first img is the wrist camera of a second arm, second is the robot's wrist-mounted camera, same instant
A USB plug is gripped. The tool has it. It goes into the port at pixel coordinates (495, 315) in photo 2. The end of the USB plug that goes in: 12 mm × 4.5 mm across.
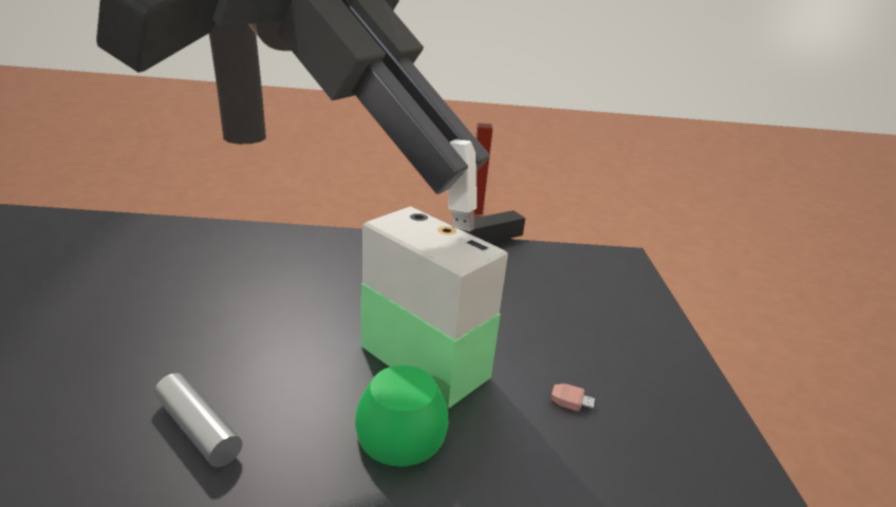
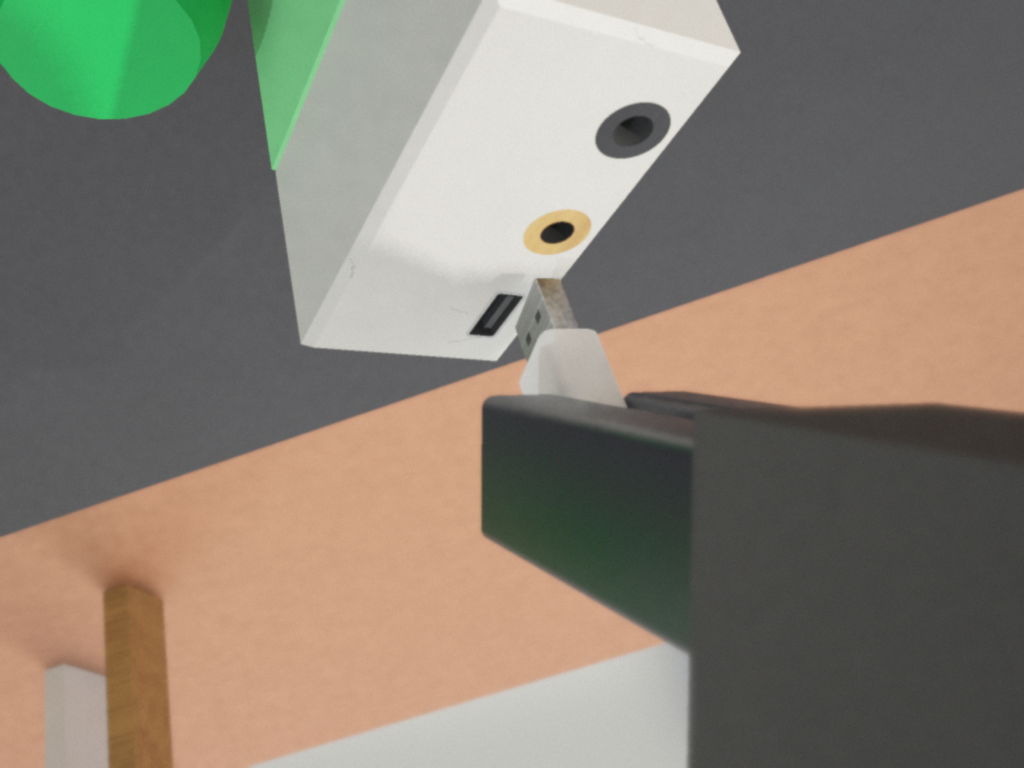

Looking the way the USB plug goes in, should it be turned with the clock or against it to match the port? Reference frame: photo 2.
With it
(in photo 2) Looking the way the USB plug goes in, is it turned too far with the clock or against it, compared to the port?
Against it
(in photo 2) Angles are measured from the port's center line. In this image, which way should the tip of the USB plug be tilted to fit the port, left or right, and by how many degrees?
Right, 3 degrees
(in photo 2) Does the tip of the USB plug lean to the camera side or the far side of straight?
It leans to the far side, by 7°.
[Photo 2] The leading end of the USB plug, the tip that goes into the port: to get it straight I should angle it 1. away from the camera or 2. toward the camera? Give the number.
2
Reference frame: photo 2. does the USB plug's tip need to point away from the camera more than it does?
no
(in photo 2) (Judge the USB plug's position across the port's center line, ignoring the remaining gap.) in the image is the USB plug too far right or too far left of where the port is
too far right
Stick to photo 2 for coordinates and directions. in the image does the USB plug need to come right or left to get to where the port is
left
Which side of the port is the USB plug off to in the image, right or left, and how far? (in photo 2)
Right, 7.4 mm
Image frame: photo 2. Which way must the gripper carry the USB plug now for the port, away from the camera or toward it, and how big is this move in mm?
Away from the camera, 9.1 mm.
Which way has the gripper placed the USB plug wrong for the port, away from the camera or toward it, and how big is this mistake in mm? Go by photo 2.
Toward the camera, 9.1 mm.
